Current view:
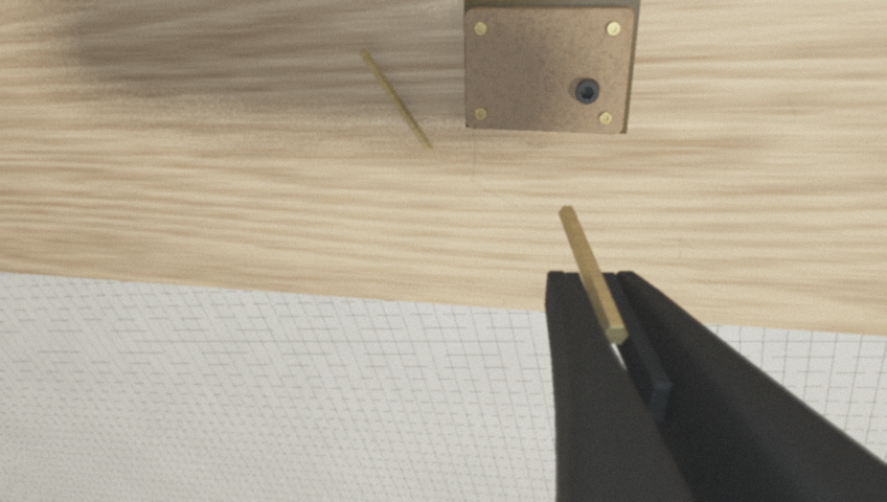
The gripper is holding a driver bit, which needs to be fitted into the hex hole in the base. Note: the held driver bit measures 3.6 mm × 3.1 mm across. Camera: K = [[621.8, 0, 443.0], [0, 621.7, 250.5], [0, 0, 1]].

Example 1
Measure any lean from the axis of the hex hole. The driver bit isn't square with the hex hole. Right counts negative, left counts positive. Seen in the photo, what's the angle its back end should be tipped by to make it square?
13°
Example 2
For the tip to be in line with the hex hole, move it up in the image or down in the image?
Up
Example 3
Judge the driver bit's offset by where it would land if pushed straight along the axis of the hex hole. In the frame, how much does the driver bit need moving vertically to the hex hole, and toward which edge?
5.6 mm, toward the top edge
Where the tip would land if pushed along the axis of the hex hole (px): [586, 111]
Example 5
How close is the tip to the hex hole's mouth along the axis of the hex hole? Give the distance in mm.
Can't tell exactly from nearly end-on: about 75 to 96 mm. A look from the side would help.
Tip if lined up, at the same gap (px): [568, 186]
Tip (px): [566, 212]
